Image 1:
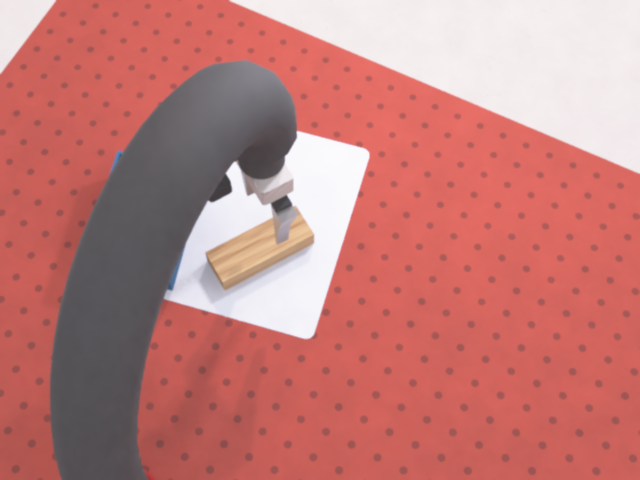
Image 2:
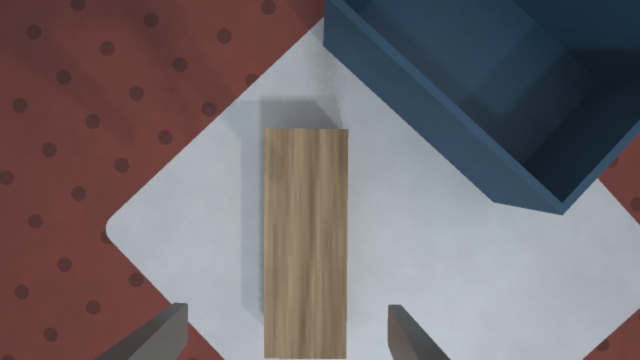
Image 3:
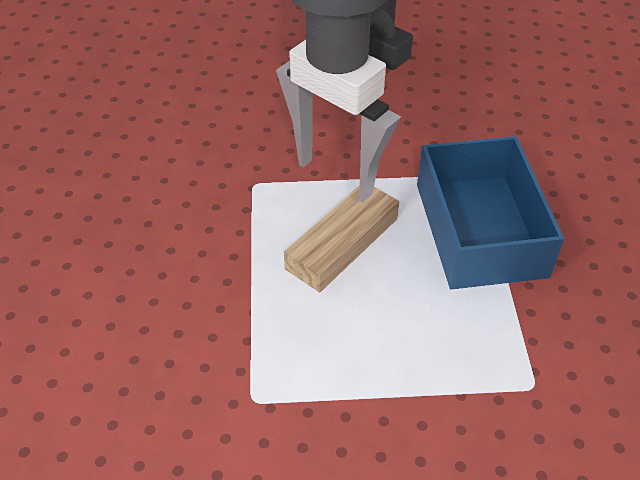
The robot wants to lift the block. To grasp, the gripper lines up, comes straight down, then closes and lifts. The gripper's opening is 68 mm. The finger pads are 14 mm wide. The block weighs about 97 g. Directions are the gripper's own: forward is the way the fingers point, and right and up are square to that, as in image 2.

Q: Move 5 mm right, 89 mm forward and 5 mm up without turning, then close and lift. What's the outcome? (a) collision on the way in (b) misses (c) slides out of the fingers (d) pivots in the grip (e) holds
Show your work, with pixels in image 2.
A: Open fingertips: (253, 245) and (365, 246)
Their height above the table: 8 mm
Way in: clear.
The fingers overlap it by 20 mm from their tips.
Width at the pads: 45 mm
Once gripped, the pads press on it head-on.
Weight: about 97 g
Center of mass: (306, 239), 5 mm horizontally from the middle of where it's gripped
The pads can hold that.
Answer: e
